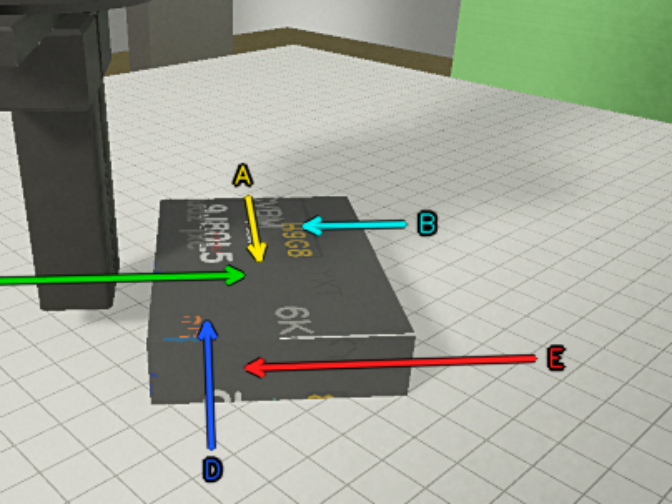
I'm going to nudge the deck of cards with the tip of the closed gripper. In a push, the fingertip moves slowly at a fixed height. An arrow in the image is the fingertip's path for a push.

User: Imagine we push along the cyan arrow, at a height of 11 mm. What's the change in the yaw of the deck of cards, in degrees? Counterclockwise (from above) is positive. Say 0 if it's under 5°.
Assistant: 19
